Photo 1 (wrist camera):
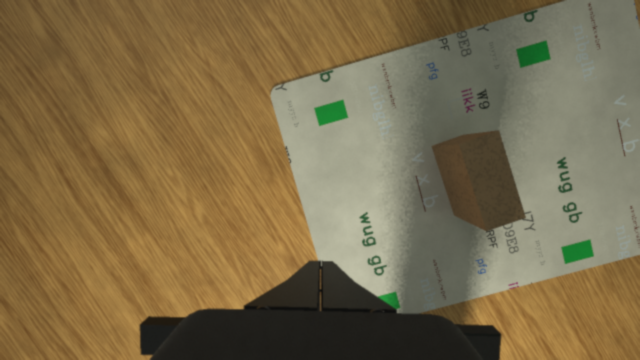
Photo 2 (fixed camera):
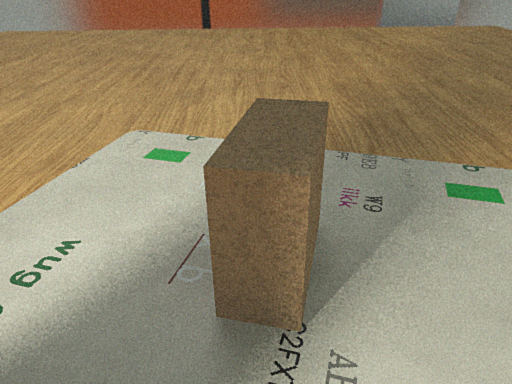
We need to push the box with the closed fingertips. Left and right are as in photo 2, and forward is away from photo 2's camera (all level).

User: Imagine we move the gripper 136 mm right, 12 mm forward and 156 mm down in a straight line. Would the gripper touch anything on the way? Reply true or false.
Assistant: false
